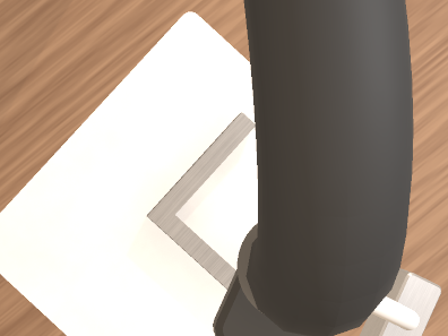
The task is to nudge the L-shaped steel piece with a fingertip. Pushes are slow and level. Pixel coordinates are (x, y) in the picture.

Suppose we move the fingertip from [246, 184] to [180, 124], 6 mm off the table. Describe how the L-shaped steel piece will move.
It slides, and turns counterclockwise by about 35° (seen from above).
